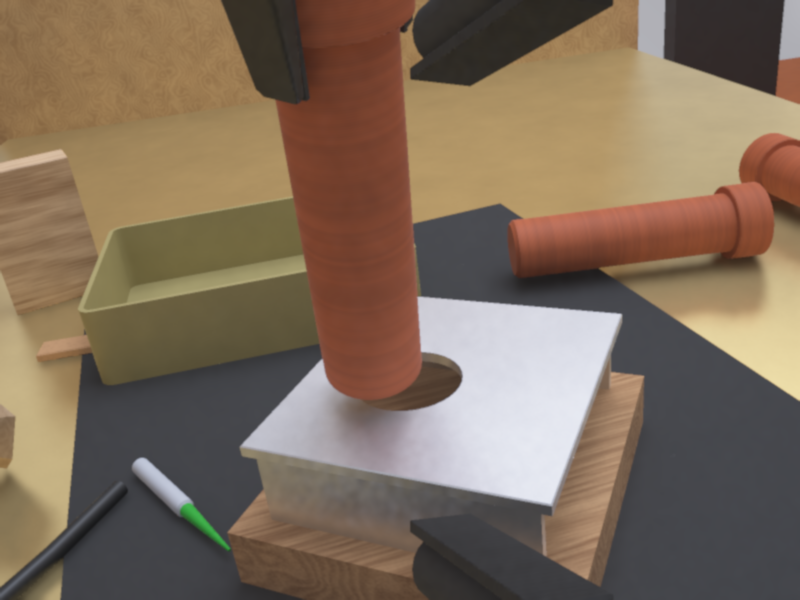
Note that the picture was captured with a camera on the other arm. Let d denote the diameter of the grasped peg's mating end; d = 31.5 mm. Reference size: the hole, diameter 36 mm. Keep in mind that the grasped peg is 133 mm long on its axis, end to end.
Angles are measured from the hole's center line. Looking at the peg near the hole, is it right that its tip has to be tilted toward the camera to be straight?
Yes

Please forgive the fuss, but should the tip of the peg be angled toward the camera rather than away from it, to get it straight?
Yes

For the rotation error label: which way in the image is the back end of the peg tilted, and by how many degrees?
Right, 1.6°

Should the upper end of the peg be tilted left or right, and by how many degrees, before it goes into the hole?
Left, 1.6 degrees

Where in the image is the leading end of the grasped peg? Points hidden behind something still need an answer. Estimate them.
(373, 367)

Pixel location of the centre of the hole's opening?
(408, 379)

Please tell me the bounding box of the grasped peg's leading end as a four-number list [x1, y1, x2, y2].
[331, 338, 415, 399]

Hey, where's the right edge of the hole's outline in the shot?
(462, 371)

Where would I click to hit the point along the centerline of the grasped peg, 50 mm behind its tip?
(358, 243)

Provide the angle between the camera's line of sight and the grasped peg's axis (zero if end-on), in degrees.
44.8°

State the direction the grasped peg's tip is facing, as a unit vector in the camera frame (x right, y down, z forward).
[0.07, 0.76, 0.65]

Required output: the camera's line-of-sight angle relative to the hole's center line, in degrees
58.0°

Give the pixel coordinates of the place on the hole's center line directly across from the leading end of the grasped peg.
(406, 360)

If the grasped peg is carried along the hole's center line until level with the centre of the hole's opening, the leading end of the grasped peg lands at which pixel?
(376, 386)
